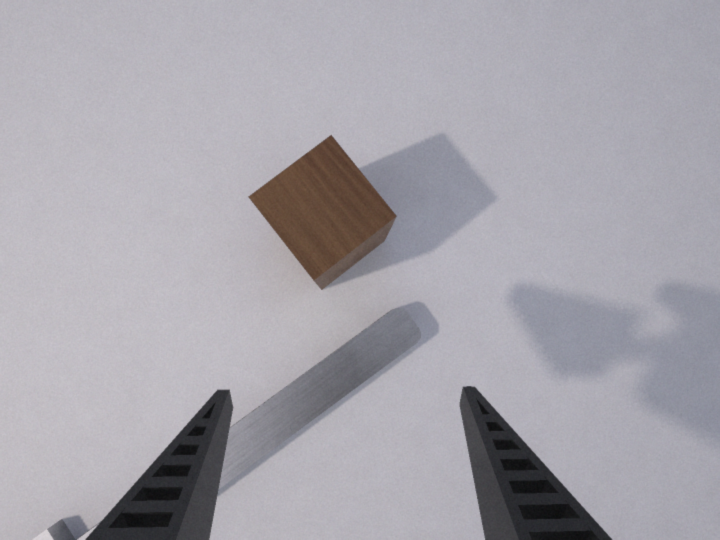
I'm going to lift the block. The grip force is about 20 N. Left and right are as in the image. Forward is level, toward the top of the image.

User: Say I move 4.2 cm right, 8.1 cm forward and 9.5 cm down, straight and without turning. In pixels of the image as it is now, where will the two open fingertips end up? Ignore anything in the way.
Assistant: (364, 204) and (494, 204)

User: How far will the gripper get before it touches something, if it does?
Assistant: About 8.3 cm

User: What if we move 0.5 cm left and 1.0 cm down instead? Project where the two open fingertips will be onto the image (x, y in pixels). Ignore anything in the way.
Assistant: (222, 393) and (437, 390)

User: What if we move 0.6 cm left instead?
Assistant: (211, 398) and (441, 395)

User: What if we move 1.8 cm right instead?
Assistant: (292, 398) and (520, 395)
